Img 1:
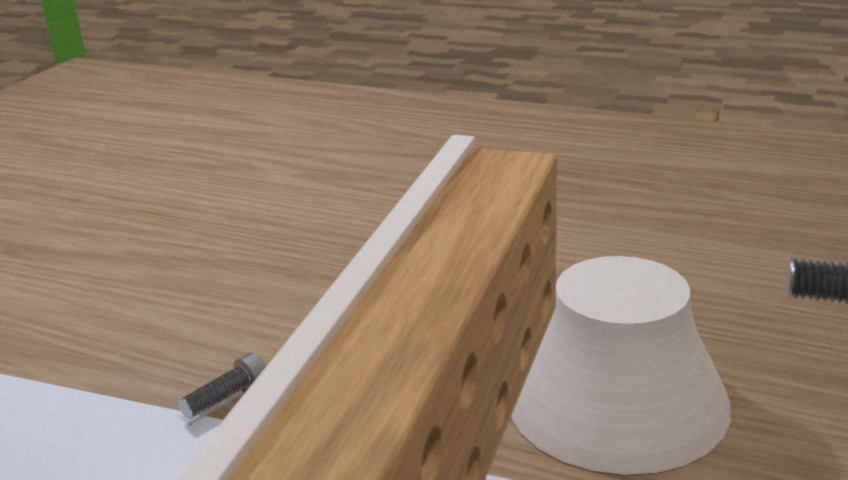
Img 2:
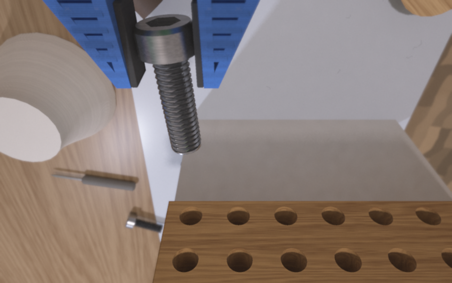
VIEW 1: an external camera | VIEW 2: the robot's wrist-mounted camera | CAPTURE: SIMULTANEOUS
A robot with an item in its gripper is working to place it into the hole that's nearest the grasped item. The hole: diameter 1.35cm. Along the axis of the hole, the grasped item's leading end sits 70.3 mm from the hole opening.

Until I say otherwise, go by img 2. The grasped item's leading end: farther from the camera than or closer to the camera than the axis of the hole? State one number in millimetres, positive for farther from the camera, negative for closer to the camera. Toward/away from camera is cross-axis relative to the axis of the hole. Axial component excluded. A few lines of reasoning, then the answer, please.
Img 2: tip at (186, 145), hole at (185, 259)
Img 1: tip at (788, 277), hole at (546, 222)
Let g be the gap along the axis, d the offset away from img 2's camera, and s the offset to the right in img 2
s ≈ 7.4 mm
In img 2 it looks 40.6 mm out along the axis: 0.52 g + 0.86 d - 0.04 s = 40.6
In img 1 it looks 68.6 mm out along the axis: 0.98 g + 0.12 d - 0.15 s = 68.6
Solving: g = 70.5 mm, d = 4.9 mm
Answer: 4.9

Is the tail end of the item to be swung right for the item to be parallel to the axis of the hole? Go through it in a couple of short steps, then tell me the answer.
Tip at (186, 145)
30 mm back along its center line: (173, 73)
If it were straight, that would be at (178, 74)
The difference has a component of 5.5 px left
At about 3.09 px/mm, that's 5.5 / 3.09 = 1.8 mm
Its tail end leans asin(1.8 / 30) = 3° that way, so its tip points right
Answer: yes
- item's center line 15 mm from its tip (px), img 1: (845, 283)
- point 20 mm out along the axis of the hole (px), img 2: (181, 237)
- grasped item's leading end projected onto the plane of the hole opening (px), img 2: (198, 248)
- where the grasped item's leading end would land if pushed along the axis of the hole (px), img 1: (542, 251)

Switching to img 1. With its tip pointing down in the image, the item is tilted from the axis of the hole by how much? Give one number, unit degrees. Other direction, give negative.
1
